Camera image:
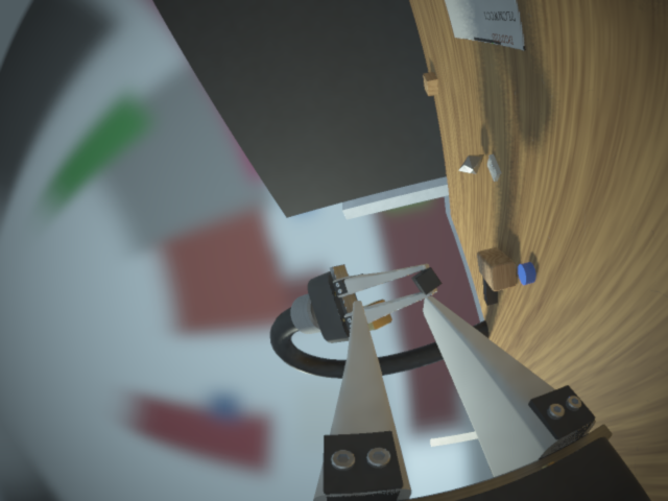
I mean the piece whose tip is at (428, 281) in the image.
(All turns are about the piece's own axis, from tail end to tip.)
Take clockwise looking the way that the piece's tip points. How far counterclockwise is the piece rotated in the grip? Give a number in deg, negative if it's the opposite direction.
-15
